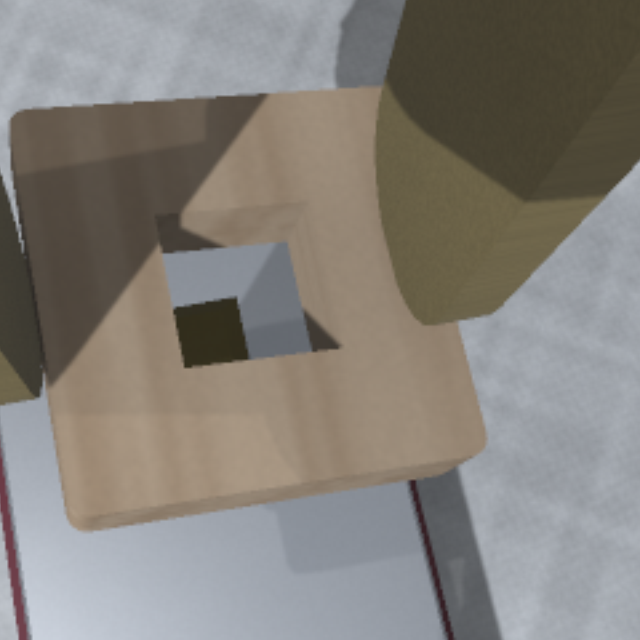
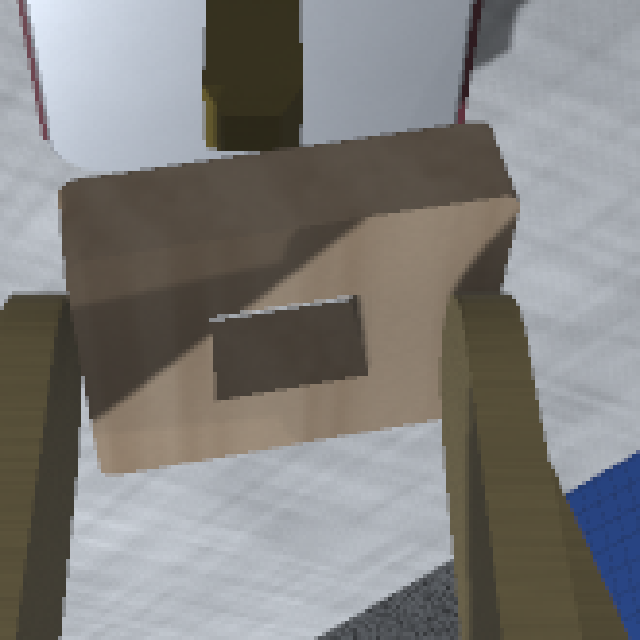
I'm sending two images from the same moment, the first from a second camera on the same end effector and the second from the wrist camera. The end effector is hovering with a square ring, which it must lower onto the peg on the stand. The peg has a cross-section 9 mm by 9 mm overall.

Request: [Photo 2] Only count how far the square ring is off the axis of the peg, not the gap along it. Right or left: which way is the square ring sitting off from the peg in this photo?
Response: right

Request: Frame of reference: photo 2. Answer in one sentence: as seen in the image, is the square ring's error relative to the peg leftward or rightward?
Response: Its error is rightward.

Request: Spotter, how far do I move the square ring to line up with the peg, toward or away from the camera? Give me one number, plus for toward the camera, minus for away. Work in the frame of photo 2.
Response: +3.0 mm

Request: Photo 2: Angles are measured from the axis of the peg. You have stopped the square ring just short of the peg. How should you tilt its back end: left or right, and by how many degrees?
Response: Left, 10°
